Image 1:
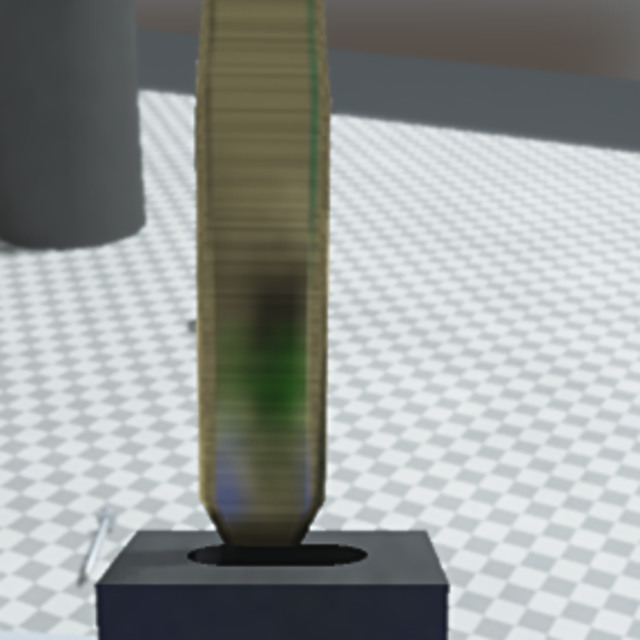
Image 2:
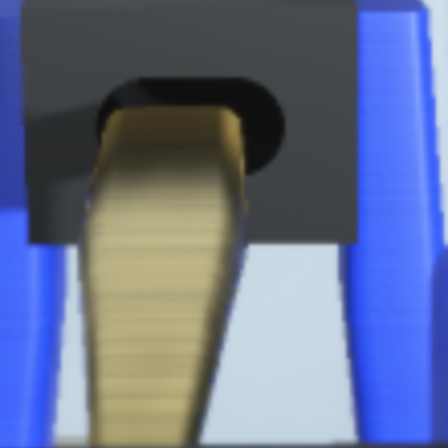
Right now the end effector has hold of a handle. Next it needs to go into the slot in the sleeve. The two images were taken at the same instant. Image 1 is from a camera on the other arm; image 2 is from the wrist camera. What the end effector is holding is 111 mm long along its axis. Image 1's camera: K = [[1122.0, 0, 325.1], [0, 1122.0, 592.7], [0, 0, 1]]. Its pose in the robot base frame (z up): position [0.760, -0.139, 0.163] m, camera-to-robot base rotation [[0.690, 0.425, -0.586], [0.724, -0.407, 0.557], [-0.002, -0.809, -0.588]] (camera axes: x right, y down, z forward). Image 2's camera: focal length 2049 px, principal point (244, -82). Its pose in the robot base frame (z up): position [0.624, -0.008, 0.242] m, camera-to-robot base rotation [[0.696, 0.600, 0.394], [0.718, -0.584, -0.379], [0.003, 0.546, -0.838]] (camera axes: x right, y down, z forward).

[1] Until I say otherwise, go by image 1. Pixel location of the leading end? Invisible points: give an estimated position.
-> (262, 543)
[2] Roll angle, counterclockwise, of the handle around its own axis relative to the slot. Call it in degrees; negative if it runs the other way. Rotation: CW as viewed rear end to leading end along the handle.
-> 0
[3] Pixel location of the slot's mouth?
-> (277, 554)
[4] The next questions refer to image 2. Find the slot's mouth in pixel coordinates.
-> (190, 127)
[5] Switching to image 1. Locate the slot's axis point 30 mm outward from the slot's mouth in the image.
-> (273, 191)
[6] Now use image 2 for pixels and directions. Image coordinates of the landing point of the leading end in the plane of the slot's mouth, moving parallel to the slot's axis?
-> (174, 118)
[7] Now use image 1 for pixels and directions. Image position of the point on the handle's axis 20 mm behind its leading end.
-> (262, 309)
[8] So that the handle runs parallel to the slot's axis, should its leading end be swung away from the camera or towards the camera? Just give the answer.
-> Away
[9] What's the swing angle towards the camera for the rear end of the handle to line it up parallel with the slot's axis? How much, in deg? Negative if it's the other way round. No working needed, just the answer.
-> 4
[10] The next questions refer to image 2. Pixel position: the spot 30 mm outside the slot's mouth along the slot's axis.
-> (179, 261)
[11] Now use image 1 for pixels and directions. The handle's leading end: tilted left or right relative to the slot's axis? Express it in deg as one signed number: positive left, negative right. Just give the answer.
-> 1
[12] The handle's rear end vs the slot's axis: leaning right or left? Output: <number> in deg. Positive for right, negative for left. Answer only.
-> 1
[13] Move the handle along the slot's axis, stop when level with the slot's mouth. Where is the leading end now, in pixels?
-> (262, 552)
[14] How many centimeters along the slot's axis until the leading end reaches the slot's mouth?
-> 0.1 cm
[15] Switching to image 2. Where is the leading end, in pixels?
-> (173, 121)
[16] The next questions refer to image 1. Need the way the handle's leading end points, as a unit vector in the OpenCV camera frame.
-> [-0.01, 0.98, 0.19]
